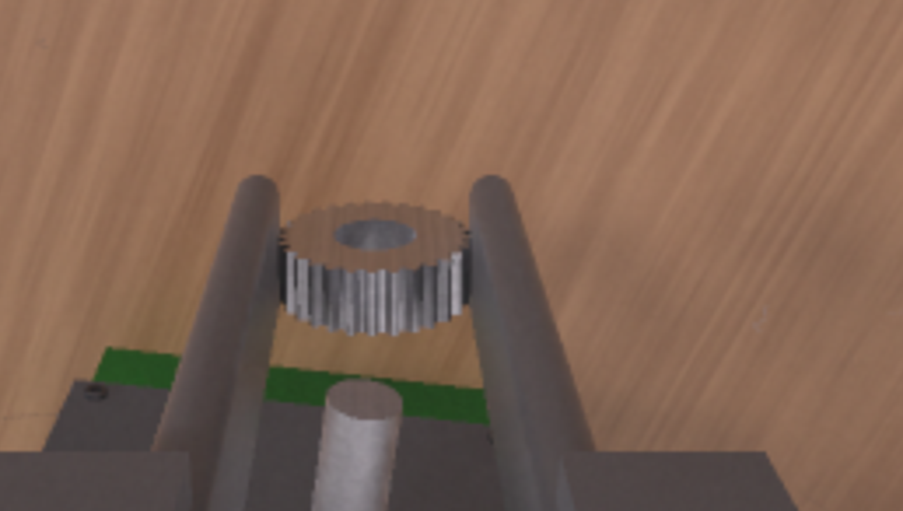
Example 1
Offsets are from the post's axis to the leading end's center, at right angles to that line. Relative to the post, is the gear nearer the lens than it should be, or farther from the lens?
Farther
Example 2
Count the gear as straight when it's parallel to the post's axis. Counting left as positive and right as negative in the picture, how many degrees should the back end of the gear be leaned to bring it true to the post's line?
-7°
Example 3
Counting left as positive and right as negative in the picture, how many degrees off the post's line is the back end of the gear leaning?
7°
